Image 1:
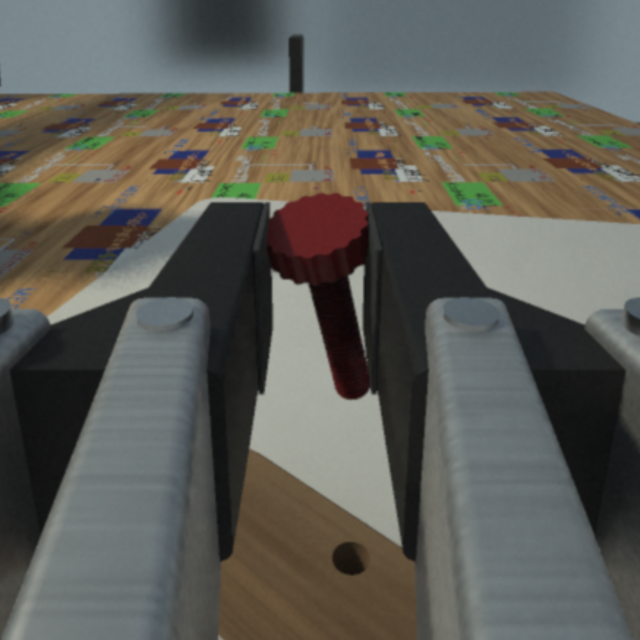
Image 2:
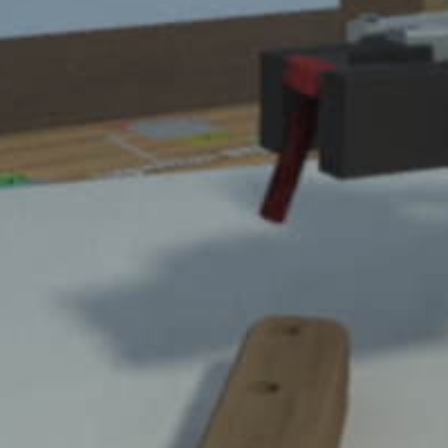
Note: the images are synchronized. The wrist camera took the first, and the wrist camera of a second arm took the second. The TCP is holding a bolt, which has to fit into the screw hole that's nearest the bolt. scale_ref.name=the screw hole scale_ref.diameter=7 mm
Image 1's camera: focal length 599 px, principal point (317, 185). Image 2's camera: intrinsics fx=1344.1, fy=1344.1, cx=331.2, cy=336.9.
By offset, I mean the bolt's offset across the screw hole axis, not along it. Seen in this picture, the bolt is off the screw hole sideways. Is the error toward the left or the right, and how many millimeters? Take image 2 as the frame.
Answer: Toward the right, 1.8 mm
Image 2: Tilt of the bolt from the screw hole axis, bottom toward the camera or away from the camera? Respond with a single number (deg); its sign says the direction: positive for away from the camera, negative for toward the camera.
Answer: +1
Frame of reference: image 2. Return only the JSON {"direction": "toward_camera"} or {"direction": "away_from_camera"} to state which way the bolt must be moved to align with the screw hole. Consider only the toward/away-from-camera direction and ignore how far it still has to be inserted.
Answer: {"direction": "toward_camera"}
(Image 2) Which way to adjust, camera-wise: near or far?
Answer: Near.
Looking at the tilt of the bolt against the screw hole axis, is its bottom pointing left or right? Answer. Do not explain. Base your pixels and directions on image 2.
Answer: left
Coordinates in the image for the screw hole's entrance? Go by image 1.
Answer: (351, 557)
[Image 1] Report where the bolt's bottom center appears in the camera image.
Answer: (353, 385)
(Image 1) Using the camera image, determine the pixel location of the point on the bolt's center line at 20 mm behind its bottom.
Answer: (331, 294)
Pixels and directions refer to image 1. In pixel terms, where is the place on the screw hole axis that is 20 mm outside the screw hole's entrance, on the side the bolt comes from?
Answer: (352, 468)
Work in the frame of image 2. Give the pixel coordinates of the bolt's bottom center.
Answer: (271, 218)
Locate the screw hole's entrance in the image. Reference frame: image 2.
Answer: (263, 387)
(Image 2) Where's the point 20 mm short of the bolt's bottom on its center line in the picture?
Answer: (302, 128)
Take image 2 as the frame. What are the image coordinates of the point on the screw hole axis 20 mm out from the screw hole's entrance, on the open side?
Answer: (262, 301)
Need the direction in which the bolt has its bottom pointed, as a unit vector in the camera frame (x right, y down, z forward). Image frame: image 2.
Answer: [-0.33, 0.87, 0.37]
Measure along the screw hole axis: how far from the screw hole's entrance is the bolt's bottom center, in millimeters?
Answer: 38.1 mm
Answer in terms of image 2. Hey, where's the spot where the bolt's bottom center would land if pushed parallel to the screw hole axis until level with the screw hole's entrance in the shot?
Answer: (271, 385)
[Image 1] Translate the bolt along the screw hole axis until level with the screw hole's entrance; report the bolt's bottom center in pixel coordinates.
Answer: (350, 568)
